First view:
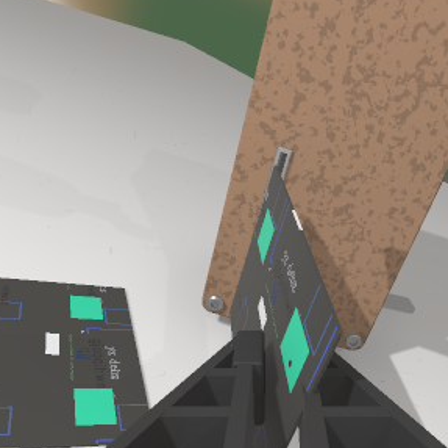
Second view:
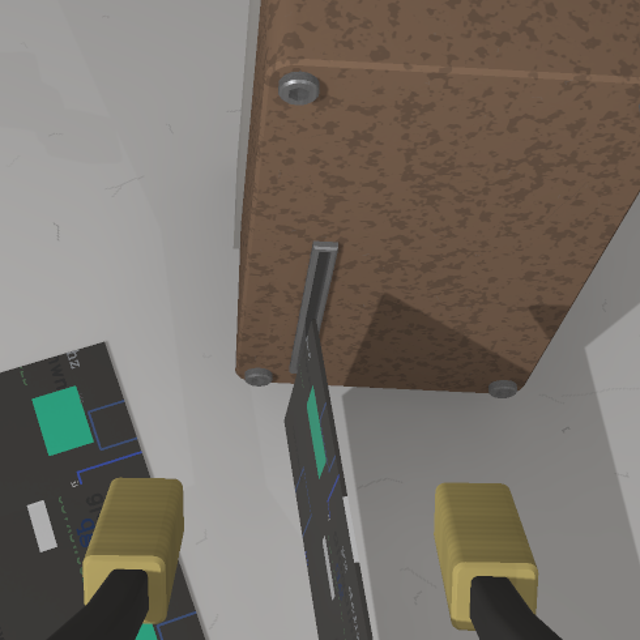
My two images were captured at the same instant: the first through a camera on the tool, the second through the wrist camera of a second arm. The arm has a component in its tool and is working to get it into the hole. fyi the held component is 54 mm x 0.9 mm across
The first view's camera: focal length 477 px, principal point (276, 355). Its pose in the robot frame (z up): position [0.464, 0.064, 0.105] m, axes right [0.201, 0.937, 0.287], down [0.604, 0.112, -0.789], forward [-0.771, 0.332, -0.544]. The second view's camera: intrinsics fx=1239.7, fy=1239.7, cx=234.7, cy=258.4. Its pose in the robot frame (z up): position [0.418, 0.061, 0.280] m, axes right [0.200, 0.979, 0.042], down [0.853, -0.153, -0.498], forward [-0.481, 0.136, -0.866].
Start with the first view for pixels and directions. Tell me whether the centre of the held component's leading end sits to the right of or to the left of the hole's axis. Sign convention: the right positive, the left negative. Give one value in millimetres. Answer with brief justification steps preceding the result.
Tip at (251, 245), hole at (261, 232)
Gap along the axis ≈ 13.0 mm
Pushed straight in, it lands at (253, 231)
Its miss has a component of 7.5 px to the left
Scale that way ≈ 2.81 px/mm
Offset = 7.5 / 2.81 = 2.7 mm
=> -2.7

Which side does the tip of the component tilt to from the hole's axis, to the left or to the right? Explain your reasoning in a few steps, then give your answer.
Tip at (251, 245)
50 mm back along its center line: (267, 333)
If it were straight, that would be at (237, 320)
The difference has a component of 32.3 px to the right
At about 4.0 px/mm, that's 32.3 / 4.0 = 8.1 mm
Its rear end leans asin(8.1 / 50) = 9° that way, so its tip points to the left
=> Left

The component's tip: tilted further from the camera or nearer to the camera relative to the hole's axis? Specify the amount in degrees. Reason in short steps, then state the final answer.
Tip at (251, 245)
50 mm back along its center line: (267, 333)
If it were straight, that would be at (237, 320)
The difference has a component of 9.5 px further from the camera
At about 3.44 px/mm, that's 9.5 / 3.44 = 2.8 mm
Its rear end leans asin(2.8 / 50) = 3° that way, so its tip points nearer to the camera
=> Nearer, 3°

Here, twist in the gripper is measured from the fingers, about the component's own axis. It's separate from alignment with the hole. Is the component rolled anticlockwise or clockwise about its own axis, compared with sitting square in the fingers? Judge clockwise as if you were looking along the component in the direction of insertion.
Clockwise
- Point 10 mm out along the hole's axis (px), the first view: (259, 242)
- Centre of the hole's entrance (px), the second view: (311, 317)
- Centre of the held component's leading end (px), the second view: (298, 373)
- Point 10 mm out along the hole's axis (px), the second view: (311, 360)
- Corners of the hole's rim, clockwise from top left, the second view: (319, 251), (331, 252), (305, 372), (295, 371)
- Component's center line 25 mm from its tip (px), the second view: (317, 489)
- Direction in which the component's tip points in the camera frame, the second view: [-0.13, -0.88, 0.46]
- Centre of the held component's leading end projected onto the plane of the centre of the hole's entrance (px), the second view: (299, 318)

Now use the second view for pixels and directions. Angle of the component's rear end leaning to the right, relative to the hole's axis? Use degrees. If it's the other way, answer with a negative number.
9

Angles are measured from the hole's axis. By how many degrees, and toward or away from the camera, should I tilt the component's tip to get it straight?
3 degrees, away from the camera.

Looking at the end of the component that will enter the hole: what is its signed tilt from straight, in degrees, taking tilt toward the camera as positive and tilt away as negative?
3°
